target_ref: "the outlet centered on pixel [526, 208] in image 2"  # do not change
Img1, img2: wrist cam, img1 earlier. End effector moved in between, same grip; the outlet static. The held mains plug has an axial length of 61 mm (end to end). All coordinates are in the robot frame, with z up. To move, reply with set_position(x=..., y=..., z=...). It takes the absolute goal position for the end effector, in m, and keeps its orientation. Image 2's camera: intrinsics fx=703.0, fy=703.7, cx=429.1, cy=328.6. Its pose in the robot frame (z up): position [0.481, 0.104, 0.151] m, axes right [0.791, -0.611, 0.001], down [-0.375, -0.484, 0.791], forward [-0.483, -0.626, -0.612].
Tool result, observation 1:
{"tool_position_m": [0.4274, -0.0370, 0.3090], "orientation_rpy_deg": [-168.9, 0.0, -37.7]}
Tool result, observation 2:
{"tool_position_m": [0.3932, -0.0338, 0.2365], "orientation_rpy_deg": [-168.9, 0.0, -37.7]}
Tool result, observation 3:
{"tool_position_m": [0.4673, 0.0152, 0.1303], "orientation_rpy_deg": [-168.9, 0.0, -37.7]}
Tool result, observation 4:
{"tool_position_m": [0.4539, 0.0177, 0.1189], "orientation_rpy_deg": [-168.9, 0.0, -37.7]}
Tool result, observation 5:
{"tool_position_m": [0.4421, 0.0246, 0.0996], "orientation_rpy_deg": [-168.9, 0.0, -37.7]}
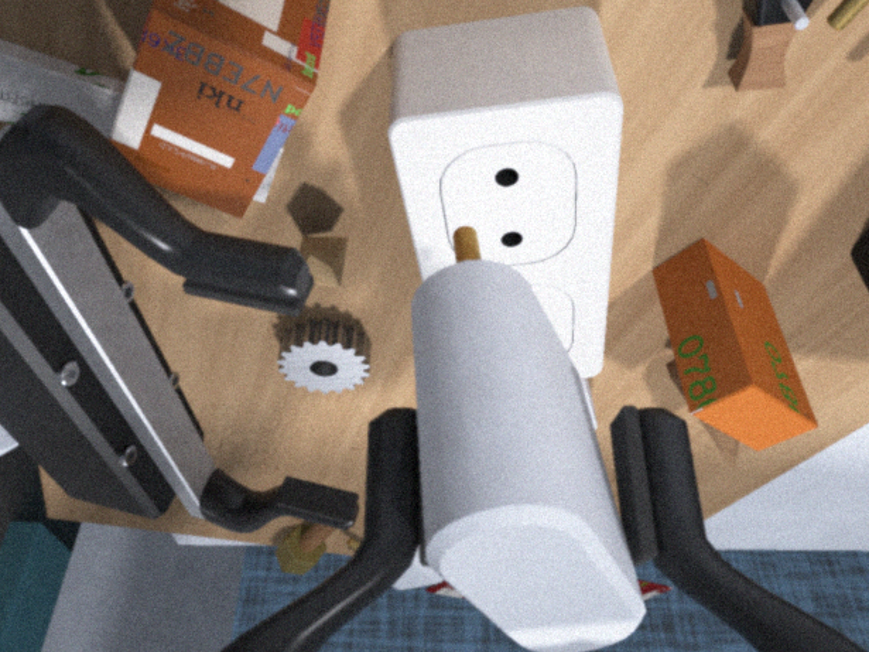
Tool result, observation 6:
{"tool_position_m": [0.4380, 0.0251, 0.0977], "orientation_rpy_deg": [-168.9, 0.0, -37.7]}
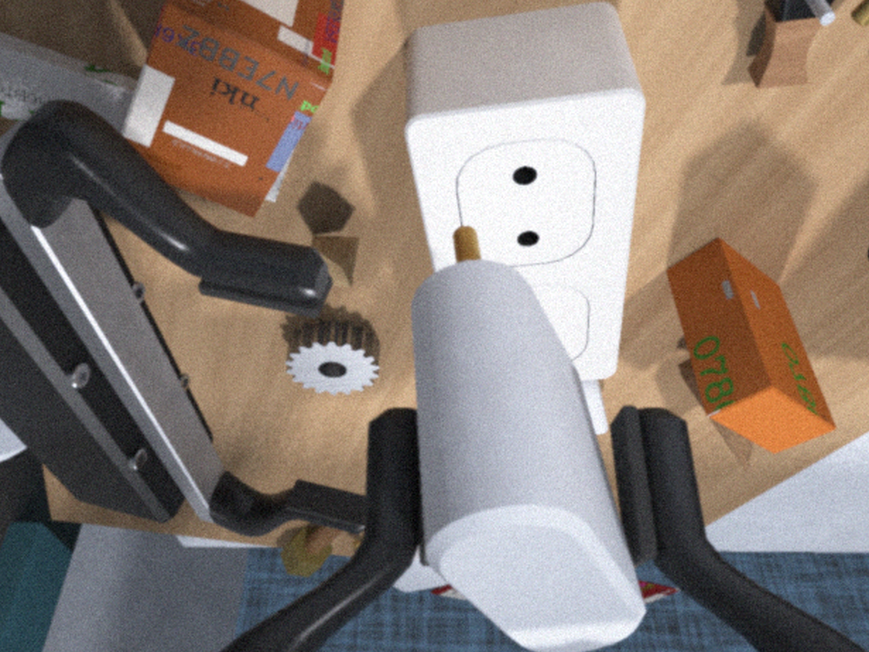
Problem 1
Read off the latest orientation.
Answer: [-168.9, 0.0, -37.7]
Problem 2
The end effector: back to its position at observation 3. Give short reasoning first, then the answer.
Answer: Now at [0.4380, 0.0251, 0.0977]
Move by [0.0293, -0.0099, 0.0326]
x: 0.4380 + 0.0293 = 0.4673
y: 0.0251 - 0.0099 = 0.0152
z: 0.0977 + 0.0326 = 0.1303
Final answer: set_position(x=0.4673, y=0.0152, z=0.1303)
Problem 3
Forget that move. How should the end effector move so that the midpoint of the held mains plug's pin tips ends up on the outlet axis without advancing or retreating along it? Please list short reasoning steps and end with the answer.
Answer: Now at [0.4380, 0.0251, 0.0977]
Move by [0.0008, -0.0174, 0.0000]
x: 0.4380 + 0.0008 = 0.4388
y: 0.0251 - 0.0174 = 0.0077
z: 0.0977 + 0.0000 = 0.0977
Final answer: set_position(x=0.4388, y=0.0077, z=0.0977)
